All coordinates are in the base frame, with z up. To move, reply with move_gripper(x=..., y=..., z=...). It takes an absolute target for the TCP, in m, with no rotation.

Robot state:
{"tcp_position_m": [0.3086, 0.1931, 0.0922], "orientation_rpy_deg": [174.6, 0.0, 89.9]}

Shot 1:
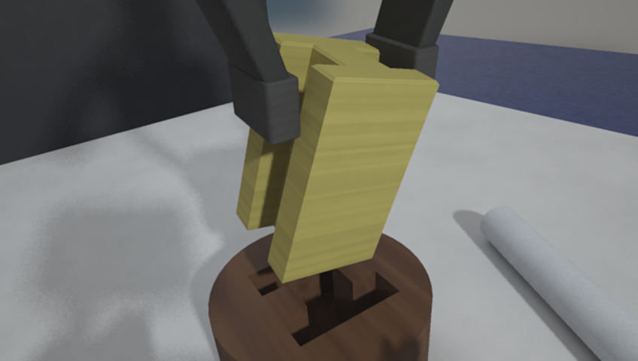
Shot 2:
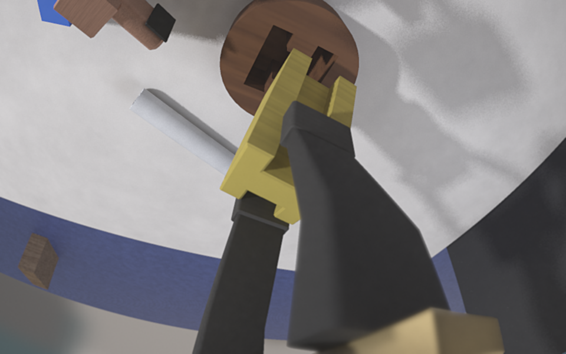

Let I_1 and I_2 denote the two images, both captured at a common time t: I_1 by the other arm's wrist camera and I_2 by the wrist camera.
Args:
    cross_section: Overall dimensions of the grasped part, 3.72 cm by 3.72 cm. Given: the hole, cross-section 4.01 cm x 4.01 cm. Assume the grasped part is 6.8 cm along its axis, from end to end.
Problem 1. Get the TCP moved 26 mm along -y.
move_gripper(x=0.3086, y=0.1671, z=0.0922)
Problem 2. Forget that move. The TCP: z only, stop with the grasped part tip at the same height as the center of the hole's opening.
move_gripper(x=0.3086, y=0.1931, z=0.0783)
